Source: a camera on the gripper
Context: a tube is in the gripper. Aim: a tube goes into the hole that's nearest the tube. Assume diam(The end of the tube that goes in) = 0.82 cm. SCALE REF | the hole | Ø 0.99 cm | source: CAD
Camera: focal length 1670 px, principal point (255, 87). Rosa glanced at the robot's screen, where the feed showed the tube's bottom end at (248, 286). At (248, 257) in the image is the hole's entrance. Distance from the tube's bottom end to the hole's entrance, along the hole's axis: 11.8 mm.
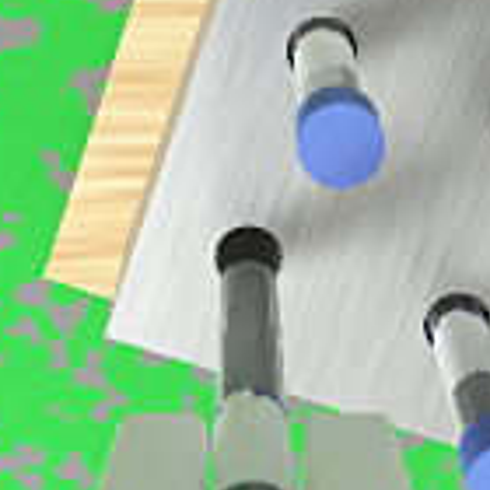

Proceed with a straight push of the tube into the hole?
Yes. It's lined up and straight, so guide it straight in.
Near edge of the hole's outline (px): (248, 225)
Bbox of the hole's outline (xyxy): [214, 225, 282, 290]
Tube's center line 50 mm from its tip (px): (251, 446)
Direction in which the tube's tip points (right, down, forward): [-0.01, -0.23, 0.97]
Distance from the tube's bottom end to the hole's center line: 0.0 mm
